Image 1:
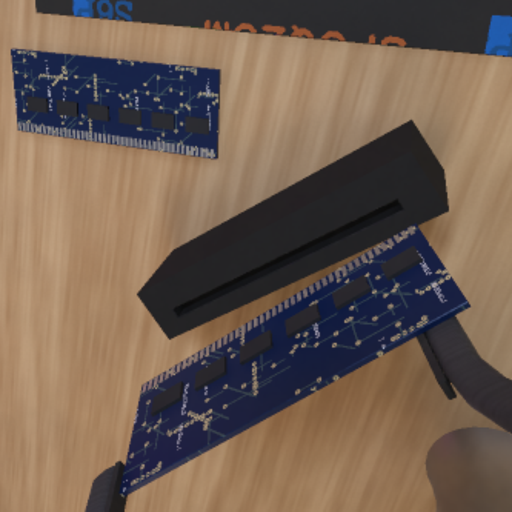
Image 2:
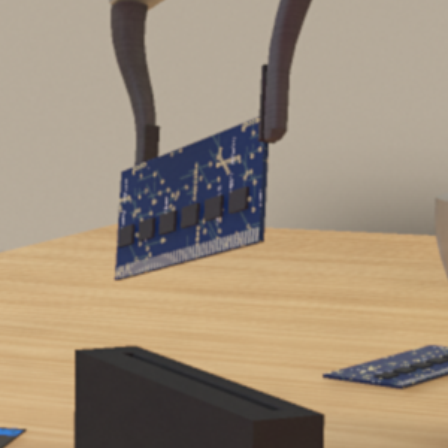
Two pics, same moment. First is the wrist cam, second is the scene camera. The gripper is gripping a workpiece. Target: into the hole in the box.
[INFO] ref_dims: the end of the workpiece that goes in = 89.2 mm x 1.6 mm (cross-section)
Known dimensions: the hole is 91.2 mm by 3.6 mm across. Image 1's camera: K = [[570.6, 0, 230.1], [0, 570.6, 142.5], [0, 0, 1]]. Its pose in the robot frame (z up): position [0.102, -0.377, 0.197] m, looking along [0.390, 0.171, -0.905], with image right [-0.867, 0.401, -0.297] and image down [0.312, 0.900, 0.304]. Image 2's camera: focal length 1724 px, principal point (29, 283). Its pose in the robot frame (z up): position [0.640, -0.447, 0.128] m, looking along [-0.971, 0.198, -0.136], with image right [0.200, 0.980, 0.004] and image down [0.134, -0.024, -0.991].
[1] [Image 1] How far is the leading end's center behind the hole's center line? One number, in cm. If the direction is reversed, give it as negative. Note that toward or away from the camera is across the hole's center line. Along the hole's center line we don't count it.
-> -0.7
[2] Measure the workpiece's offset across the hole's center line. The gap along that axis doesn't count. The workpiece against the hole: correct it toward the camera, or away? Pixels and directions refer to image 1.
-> away
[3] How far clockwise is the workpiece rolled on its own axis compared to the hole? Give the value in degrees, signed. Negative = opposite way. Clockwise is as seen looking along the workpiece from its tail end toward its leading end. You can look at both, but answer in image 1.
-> +1
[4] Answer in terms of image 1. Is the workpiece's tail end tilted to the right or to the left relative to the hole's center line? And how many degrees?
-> right, 16 degrees
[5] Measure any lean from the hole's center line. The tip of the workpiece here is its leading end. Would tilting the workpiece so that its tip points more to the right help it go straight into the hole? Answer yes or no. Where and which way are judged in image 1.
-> yes
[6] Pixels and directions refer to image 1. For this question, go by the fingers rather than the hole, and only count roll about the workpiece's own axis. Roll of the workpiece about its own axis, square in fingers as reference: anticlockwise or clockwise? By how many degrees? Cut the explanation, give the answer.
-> anticlockwise, 3 degrees
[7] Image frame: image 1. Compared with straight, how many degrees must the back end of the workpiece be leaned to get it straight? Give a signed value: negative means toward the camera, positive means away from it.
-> +6°
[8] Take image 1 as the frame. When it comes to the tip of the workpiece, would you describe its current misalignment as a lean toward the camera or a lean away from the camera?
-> Away
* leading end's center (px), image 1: (273, 309)
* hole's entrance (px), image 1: (276, 264)
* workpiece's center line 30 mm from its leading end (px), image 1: (281, 390)
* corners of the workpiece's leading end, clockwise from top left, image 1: (148, 380), (408, 227), (411, 231), (151, 384)
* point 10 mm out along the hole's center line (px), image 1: (269, 280)
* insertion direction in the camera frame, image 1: [0.30, -0.30, 0.91]
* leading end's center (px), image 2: (183, 263)
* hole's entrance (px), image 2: (197, 378)
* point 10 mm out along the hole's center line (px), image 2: (197, 344)
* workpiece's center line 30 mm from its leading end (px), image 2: (188, 161)
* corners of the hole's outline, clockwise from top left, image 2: (123, 353), (133, 352), (284, 408), (272, 410)
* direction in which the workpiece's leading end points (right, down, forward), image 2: [-0.07, 0.99, -0.15]
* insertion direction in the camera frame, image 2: [0.00, 0.99, 0.14]
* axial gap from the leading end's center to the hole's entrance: 3.2 cm
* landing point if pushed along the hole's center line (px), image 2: (181, 373)
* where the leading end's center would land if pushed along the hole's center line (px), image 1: (296, 253)
